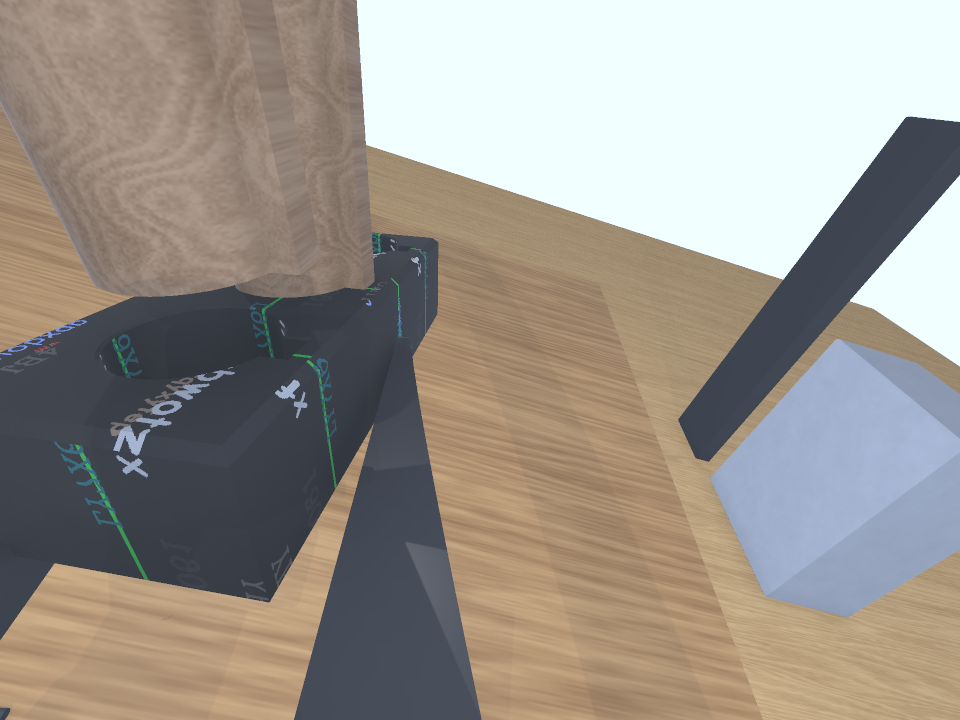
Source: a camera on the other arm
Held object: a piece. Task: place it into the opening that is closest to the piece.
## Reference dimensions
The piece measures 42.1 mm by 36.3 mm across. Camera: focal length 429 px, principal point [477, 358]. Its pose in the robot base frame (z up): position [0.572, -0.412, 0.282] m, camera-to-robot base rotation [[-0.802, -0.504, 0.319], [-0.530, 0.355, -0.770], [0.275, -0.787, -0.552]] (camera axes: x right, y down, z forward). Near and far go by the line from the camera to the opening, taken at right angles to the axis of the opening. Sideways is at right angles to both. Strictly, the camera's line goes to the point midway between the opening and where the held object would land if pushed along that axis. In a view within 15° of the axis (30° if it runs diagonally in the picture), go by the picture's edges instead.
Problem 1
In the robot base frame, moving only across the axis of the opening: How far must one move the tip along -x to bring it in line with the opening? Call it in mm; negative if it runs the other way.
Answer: -5
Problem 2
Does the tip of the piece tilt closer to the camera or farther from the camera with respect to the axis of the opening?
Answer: Farther
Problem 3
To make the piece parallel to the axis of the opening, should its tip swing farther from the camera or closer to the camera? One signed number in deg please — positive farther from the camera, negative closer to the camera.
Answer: -3
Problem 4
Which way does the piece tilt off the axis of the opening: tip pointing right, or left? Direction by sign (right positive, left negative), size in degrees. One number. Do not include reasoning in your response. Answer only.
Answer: 4
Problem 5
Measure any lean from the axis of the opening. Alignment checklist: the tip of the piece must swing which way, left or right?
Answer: left
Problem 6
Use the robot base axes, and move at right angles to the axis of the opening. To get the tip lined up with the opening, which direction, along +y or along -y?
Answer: +y
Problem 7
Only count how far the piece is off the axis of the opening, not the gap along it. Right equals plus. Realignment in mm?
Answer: -4 mm
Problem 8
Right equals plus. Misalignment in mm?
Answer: 4 mm
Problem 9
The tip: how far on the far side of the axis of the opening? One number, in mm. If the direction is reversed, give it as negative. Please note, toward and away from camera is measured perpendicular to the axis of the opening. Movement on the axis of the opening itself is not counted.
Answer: -4
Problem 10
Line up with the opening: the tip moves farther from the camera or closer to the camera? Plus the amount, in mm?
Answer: 4 mm farther
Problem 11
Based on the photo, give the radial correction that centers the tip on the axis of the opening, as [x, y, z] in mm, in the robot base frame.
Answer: [5.4, 2.1, -1.4]
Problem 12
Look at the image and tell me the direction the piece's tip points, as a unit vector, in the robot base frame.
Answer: [-0.22, -0.12, -0.97]
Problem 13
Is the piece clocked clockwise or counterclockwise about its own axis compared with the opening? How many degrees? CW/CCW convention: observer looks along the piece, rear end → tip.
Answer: 1 deg counterclockwise
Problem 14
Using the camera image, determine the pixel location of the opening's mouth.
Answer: [199, 336]
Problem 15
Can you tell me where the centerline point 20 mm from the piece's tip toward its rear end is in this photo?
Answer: [163, 153]
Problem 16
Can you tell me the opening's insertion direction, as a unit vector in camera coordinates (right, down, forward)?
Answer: [-0.05, 0.87, 0.49]
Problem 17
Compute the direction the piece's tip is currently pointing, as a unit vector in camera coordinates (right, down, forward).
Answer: [-0.02, 0.83, 0.56]
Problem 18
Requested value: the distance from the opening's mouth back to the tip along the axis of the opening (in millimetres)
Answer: 19
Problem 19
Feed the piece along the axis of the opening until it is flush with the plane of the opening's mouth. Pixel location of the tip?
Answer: [222, 339]
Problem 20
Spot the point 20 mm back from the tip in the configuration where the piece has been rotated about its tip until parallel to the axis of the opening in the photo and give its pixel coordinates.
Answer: [172, 152]
